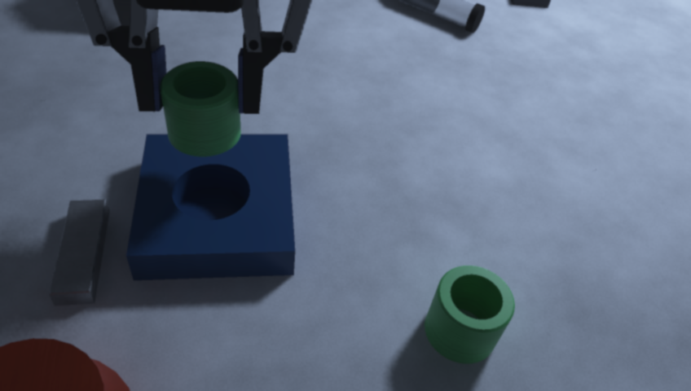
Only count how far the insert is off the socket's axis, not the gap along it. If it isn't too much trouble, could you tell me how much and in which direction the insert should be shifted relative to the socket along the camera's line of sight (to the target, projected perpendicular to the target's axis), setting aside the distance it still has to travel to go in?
14 mm toward the camera
